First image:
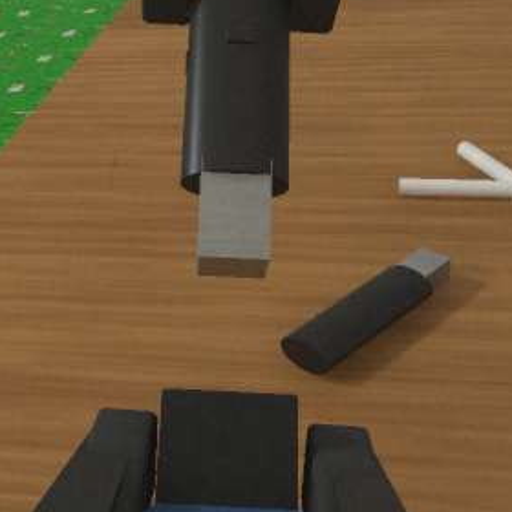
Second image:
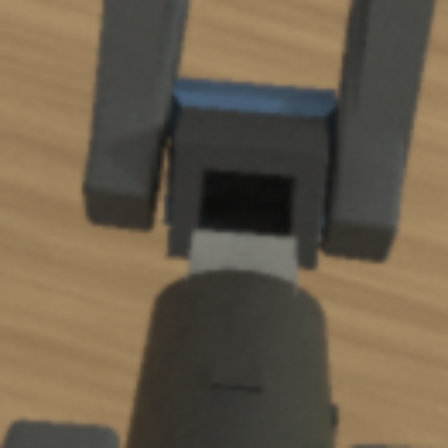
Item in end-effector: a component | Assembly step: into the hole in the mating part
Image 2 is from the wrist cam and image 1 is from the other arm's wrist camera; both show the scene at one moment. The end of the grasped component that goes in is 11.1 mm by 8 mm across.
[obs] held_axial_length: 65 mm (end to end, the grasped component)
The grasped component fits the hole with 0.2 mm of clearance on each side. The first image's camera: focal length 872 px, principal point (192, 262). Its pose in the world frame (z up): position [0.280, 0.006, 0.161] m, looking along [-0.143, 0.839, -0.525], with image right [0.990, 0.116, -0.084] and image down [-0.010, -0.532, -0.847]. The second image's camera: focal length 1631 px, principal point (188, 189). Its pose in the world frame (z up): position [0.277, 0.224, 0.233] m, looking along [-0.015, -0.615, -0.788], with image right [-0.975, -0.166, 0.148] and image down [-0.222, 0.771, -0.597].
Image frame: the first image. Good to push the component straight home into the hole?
Yes. It's lined up and straight, so push it straight in.

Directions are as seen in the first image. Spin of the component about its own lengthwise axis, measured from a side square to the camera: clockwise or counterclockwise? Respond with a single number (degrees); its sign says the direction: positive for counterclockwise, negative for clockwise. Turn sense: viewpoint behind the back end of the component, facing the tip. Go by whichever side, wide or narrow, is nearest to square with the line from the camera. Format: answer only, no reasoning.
2
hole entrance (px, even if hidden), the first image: (227, 404)
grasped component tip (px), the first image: (232, 267)
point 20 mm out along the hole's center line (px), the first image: (231, 277)
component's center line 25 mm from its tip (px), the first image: (236, 129)
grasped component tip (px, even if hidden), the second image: (241, 267)
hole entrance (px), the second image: (246, 205)
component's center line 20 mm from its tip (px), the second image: (237, 338)
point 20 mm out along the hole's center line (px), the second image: (242, 261)
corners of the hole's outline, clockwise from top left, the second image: (202, 168), (296, 176), (290, 241), (197, 233)
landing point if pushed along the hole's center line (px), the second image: (245, 205)
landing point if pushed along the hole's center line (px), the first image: (227, 404)
